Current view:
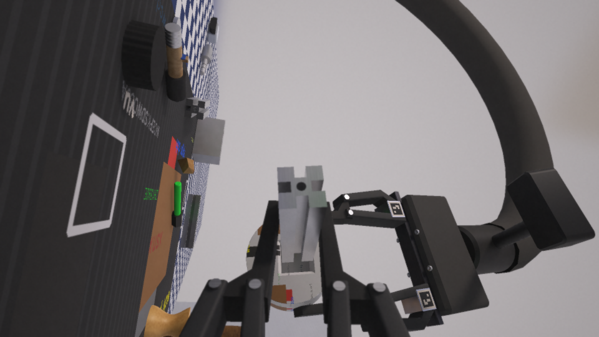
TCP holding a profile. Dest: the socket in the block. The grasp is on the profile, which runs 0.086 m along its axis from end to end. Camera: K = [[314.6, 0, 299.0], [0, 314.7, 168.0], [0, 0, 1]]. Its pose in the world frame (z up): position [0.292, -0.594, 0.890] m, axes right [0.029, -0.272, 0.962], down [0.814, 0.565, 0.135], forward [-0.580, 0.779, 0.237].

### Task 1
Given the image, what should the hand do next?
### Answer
It's lined up and straight, so push it straight in.
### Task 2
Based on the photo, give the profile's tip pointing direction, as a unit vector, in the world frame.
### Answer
[-0.08, 0.97, 0.24]
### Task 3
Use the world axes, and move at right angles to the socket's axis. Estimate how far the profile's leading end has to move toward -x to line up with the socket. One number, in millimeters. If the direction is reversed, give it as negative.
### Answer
0
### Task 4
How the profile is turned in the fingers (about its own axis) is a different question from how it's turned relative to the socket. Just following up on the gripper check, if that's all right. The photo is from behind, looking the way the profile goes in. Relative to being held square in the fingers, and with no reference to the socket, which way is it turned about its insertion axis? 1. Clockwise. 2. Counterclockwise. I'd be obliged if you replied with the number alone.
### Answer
2
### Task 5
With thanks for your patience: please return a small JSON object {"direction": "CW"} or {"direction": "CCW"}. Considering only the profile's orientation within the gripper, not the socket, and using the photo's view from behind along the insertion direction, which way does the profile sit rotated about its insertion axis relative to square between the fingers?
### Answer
{"direction": "CCW"}
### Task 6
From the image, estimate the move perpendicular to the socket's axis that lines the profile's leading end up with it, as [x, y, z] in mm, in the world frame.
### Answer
[0.1, 0.0, 0.1]
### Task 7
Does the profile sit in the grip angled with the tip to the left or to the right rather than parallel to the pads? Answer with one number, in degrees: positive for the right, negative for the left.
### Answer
-1
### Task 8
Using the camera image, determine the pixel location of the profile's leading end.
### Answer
(296, 246)
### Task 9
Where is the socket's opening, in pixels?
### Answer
(295, 256)
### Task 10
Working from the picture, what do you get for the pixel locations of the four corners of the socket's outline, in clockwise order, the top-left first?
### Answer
(280, 242), (309, 240), (312, 270), (281, 272)
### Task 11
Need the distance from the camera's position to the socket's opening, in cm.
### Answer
23.7 cm
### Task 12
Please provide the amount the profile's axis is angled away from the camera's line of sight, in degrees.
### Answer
17°
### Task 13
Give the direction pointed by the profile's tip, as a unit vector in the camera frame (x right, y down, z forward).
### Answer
[-0.03, 0.51, 0.86]
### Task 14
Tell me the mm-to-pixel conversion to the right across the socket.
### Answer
1.4
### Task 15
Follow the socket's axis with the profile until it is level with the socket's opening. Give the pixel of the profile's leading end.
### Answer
(295, 256)
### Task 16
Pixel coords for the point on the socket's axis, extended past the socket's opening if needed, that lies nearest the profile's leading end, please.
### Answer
(296, 246)
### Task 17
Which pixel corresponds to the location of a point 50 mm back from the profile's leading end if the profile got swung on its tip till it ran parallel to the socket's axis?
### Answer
(298, 217)
